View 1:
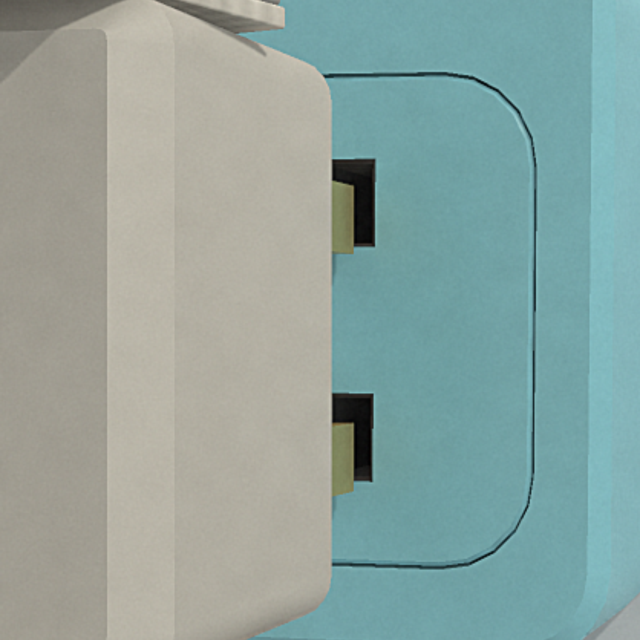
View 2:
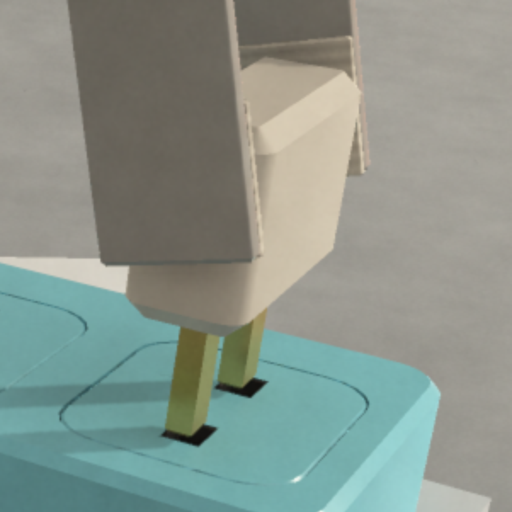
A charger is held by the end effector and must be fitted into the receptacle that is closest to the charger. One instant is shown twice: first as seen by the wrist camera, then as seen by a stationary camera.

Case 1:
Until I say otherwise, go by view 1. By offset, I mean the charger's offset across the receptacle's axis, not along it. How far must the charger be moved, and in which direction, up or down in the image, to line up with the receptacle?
1.8 mm up

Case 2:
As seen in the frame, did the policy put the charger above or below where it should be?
Below
